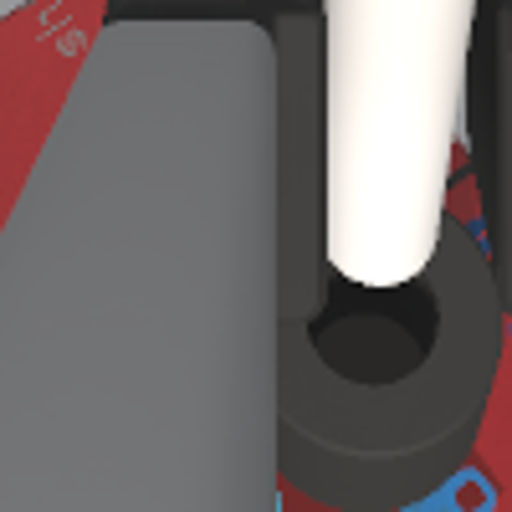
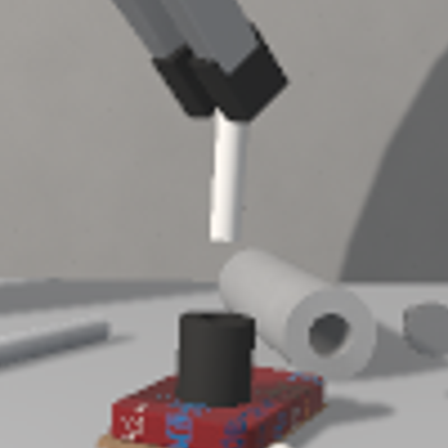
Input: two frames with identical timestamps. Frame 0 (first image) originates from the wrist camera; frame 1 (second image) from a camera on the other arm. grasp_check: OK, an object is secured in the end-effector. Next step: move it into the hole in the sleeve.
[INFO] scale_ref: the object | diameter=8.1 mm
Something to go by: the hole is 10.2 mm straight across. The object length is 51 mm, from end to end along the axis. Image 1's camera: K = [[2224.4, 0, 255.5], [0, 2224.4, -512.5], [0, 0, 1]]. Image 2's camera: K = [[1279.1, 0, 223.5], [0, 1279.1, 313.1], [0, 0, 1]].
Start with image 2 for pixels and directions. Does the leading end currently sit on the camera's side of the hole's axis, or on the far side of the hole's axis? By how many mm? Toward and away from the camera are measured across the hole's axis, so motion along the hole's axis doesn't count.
0 mm

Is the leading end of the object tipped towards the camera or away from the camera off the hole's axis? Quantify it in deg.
0°

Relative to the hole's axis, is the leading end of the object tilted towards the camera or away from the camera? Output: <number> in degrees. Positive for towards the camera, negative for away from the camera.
0

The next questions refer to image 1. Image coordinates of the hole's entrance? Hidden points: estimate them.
(372, 315)

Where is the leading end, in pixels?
(378, 224)

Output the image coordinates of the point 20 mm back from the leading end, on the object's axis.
(386, 128)

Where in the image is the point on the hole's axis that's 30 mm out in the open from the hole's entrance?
(384, 194)

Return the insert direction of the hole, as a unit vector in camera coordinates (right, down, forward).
[0.02, 0.57, 0.82]

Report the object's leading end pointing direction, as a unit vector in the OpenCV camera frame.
[0.02, 0.57, 0.82]

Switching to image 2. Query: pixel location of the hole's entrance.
(218, 317)

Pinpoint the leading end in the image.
(225, 239)

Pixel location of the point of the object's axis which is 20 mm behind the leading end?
(230, 162)

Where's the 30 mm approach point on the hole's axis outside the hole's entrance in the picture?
(225, 204)

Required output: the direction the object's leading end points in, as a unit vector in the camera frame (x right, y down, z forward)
[-0.07, 0.98, 0.17]

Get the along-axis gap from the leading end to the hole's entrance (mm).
21

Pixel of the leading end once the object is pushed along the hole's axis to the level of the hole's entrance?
(220, 317)

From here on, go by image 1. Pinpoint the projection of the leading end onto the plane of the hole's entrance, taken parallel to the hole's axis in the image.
(370, 306)
